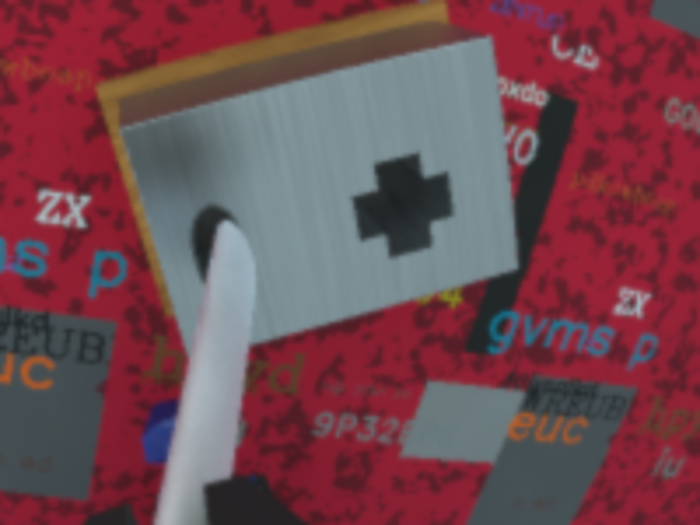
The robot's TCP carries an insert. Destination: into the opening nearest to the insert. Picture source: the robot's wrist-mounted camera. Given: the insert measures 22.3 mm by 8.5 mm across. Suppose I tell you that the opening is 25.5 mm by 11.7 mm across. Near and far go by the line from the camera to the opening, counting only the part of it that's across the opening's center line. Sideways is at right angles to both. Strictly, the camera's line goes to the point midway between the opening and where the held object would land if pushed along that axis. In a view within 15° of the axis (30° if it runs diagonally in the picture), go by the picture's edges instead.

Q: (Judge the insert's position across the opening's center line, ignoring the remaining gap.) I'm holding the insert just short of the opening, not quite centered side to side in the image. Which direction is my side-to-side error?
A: Rightward.
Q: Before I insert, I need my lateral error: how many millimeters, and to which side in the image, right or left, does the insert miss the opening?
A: 3 mm, right
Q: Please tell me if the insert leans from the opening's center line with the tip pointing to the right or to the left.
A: Right
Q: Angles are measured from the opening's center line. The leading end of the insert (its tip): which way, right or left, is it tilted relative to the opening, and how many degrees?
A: Right, 15.9°
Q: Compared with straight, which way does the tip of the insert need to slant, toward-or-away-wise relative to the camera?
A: Away from the camera
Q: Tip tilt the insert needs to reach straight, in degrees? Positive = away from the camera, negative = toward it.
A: +5.8°
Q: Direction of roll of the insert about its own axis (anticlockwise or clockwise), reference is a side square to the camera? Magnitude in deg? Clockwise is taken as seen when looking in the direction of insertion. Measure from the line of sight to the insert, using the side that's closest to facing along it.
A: 21.3° anticlockwise
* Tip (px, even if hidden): (236, 259)
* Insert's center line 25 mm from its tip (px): (226, 322)
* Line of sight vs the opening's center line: 23.1°
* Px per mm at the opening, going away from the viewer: 3.7
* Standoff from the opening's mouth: 5 mm
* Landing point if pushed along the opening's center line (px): (233, 252)
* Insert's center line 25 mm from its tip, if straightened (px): (253, 304)
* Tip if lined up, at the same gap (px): (224, 263)
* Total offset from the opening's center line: 3 mm
